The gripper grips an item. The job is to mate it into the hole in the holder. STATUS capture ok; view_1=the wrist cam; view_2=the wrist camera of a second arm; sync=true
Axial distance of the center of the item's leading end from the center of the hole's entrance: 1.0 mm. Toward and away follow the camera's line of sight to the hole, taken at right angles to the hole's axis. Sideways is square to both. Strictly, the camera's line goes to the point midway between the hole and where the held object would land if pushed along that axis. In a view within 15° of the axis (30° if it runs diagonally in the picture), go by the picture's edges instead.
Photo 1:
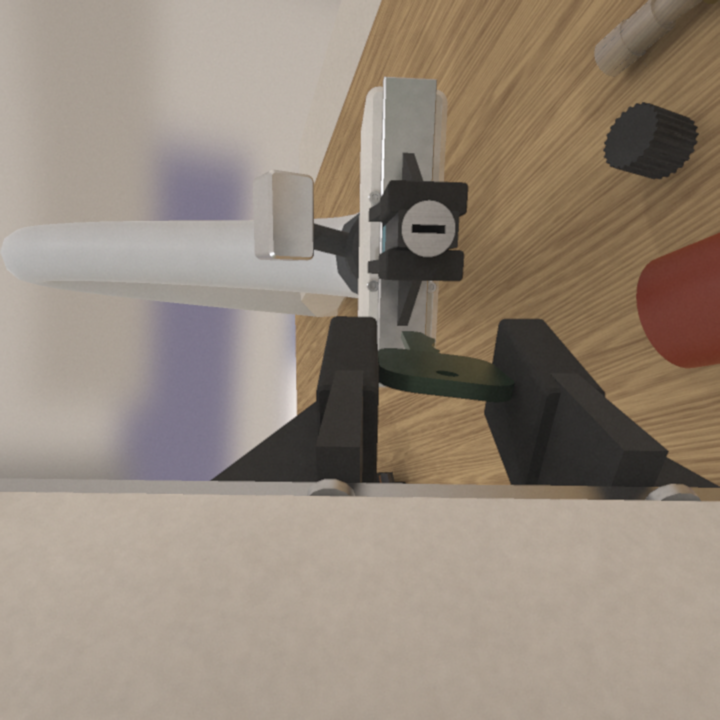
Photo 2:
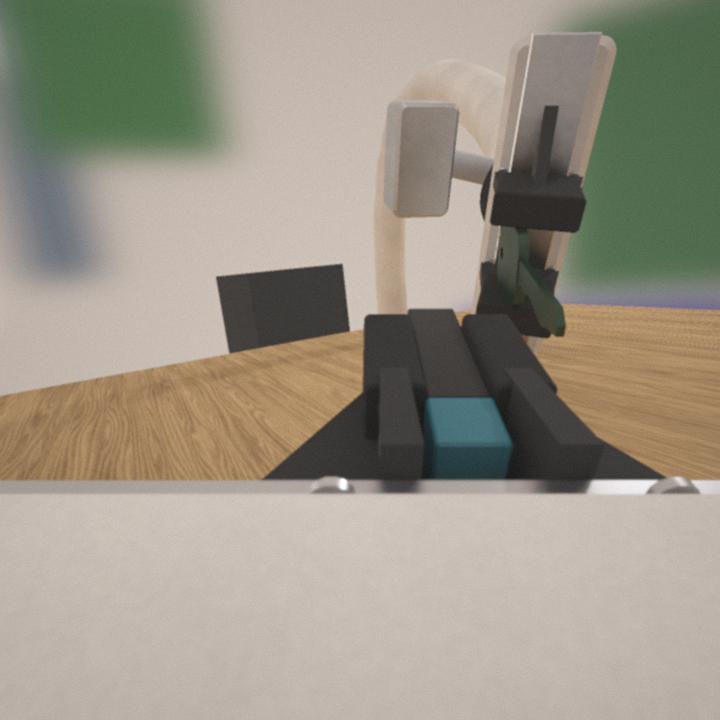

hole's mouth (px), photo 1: (428, 229)
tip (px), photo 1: (415, 334)
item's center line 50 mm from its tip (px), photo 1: (444, 378)
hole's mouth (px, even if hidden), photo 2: (428, 344)
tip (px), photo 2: (560, 331)
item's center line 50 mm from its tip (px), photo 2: (507, 254)
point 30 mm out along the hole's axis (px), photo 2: (415, 295)
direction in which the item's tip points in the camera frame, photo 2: [-0.03, 0.55, -0.84]
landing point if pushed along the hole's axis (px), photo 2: (562, 333)
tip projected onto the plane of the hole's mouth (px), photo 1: (415, 334)
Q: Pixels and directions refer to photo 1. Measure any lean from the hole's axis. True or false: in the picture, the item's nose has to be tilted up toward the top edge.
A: False
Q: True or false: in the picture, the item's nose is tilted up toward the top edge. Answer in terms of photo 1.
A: True
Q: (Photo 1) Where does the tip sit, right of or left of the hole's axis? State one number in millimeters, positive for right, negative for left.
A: -3.1
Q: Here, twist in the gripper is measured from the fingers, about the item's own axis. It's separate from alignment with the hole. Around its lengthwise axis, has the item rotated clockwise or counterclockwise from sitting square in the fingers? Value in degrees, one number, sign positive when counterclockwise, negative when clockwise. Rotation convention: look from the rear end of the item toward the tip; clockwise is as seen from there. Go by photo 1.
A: -6
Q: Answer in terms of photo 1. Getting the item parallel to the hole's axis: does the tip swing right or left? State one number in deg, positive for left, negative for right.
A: 4
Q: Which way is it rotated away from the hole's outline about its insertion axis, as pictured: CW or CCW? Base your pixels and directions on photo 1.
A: CW
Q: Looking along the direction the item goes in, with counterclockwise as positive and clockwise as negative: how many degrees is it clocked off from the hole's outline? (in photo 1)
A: -6°
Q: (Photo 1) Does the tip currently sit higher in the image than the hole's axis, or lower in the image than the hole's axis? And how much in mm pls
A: lower, 29.2 mm
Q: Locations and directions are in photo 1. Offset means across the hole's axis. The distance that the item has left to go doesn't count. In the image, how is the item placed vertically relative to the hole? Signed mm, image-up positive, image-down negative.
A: -29.2 mm
